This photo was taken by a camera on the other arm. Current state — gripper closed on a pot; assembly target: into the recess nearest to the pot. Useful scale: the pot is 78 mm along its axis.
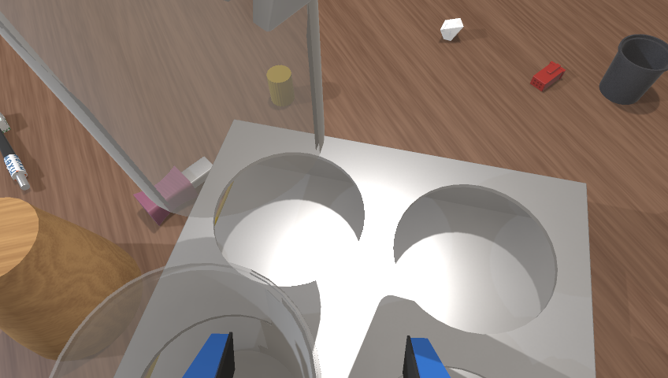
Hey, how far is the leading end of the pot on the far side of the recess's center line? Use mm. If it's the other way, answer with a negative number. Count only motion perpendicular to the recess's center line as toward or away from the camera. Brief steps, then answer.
Leading end at (232, 144), recess at (289, 213)
Gap along the axis ≈ 72.4 mm
Pushed straight in, it lands at (268, 246)
Its miss has a component of 26.0 px toward the camera
Scale that way ≈ 2.02 px/mm
Offset = 26.0 / 2.02 = 12.9 mm
Answer: -12.9

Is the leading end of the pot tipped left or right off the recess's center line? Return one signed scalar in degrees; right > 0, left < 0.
3

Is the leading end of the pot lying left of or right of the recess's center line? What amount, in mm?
Left, 12.6 mm

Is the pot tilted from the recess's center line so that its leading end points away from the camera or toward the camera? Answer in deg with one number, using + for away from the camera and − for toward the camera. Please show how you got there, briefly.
If it were straight, the pot would be seen about 39° from end-on
It's seen about 52° from end-on
Its back end leans 52 - 39 = 13° away from the camera, so its leading end points toward the camera
Answer: -13
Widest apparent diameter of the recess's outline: 152 px
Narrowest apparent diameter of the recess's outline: 132 px
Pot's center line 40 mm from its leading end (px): (179, 14)
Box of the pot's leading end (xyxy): [139, 88, 324, 217]
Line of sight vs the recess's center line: 29°
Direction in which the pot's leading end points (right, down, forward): [0.14, 0.67, 0.73]
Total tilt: 13°
